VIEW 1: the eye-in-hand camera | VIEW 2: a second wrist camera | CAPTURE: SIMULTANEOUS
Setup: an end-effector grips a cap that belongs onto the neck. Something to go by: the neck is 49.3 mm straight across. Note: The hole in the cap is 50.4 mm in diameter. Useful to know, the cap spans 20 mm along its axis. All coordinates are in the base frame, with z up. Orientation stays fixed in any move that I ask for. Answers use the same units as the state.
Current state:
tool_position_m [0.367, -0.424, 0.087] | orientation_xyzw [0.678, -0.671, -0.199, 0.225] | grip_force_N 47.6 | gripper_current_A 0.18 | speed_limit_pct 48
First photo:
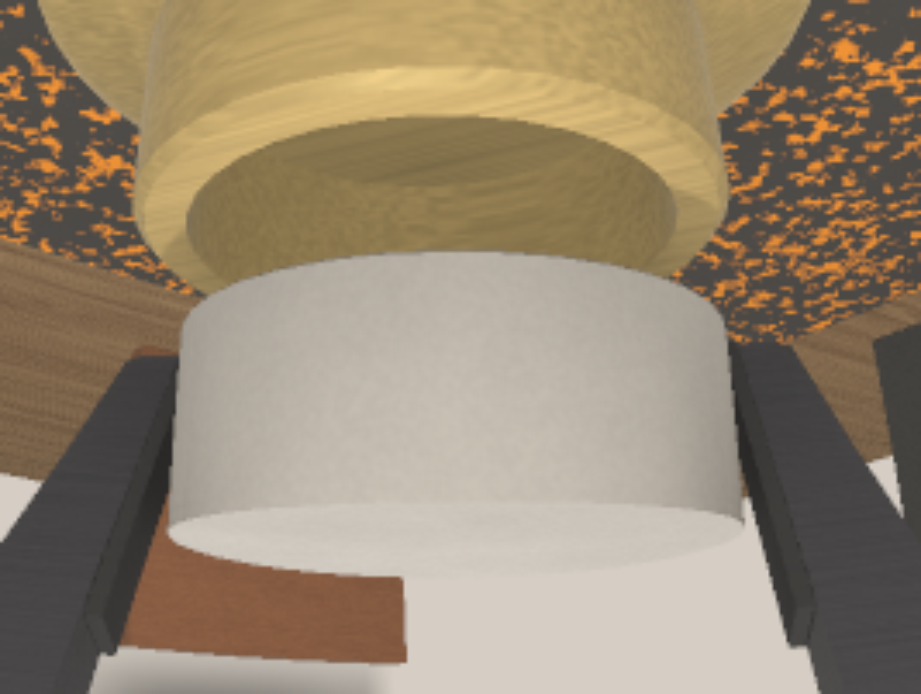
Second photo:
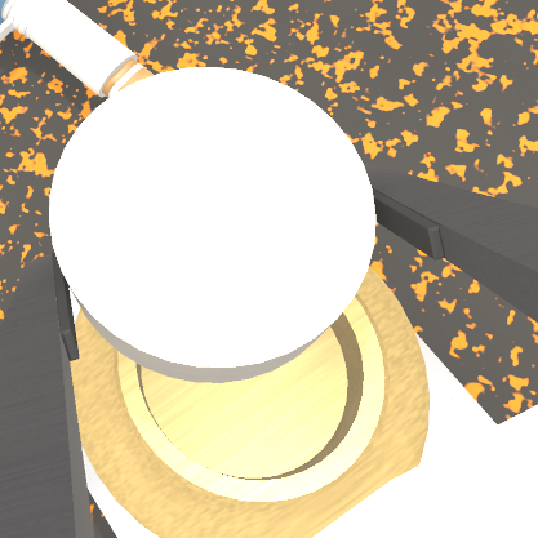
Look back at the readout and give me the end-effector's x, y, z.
[0.367, -0.424, 0.087]

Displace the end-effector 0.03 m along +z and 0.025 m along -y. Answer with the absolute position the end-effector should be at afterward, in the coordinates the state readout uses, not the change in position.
[0.367, -0.449, 0.117]
